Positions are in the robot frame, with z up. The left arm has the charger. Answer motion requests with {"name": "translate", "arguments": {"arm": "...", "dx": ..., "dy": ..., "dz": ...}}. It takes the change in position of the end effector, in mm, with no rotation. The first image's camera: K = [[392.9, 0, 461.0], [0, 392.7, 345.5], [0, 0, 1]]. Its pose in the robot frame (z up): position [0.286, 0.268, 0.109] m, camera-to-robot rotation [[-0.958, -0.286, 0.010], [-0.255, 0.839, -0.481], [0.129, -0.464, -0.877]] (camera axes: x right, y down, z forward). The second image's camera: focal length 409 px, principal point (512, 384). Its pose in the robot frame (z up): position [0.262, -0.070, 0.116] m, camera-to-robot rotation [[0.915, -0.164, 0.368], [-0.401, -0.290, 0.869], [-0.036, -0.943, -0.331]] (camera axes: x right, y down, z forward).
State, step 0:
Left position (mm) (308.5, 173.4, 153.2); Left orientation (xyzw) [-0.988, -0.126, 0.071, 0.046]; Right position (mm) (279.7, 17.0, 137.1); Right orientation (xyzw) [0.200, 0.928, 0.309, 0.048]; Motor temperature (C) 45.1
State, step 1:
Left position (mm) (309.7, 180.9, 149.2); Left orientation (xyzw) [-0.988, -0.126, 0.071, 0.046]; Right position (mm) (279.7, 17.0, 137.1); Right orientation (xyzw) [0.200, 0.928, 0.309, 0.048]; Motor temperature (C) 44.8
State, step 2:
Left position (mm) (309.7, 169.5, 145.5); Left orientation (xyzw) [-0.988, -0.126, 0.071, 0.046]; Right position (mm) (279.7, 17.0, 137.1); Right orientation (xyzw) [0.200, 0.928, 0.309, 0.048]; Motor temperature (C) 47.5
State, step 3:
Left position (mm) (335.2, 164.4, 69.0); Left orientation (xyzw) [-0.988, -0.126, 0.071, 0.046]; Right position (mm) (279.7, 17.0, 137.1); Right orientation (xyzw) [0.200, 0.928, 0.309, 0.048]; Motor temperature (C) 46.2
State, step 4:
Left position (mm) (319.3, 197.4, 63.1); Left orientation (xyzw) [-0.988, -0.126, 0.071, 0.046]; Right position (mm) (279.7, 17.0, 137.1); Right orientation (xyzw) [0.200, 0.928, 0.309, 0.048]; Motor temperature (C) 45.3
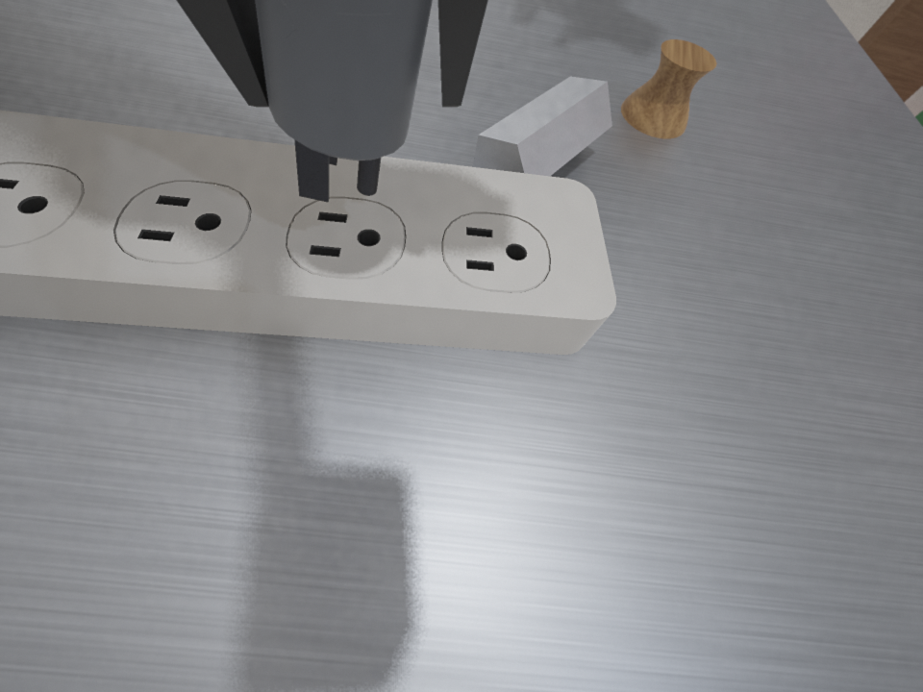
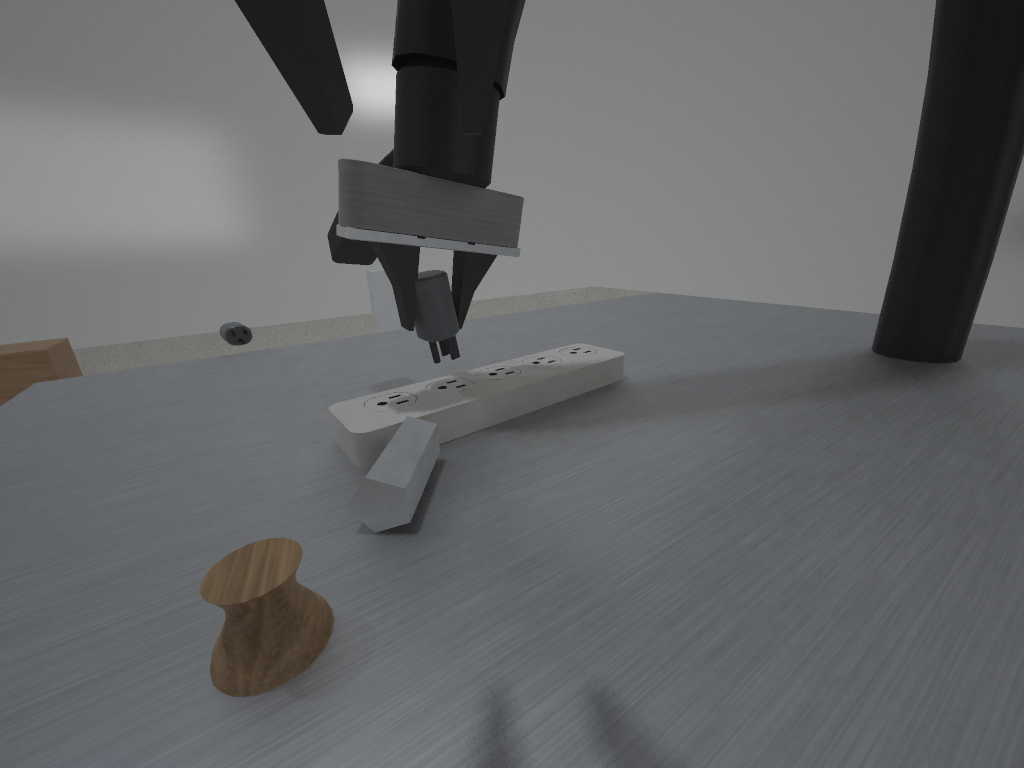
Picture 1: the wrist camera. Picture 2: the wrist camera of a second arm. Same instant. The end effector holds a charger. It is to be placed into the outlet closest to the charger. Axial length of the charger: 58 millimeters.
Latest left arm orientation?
[-0.988, -0.126, 0.071, 0.046]

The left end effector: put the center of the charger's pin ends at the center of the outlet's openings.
{"name": "translate", "arguments": {"arm": "left", "dx": 1.5, "dy": -1.3, "dz": -19.0}}

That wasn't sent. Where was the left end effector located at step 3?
(335.2, 164.4, 69.0)

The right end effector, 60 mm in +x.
{"name": "translate", "arguments": {"arm": "right", "dx": 60.0, "dy": 0.0, "dz": 0.0}}
